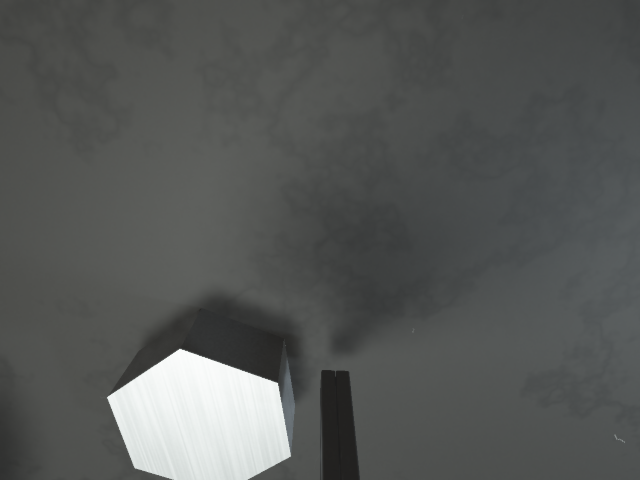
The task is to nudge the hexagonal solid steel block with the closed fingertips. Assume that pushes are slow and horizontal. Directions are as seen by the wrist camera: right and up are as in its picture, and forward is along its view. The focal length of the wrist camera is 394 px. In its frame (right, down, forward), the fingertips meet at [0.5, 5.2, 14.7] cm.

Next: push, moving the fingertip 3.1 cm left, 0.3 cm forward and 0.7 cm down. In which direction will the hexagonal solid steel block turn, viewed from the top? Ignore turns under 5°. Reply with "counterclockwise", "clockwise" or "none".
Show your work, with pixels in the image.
The push goes from [334, 379] to [252, 396].
In the image, it goes mostly left.
The center of mass is at [211, 401]. Projected to the push's height, it's at [210, 405].
The push's line passes through the center of mass.
Pushing left, through the center of mass, slides it with almost no turn.
Answer: none
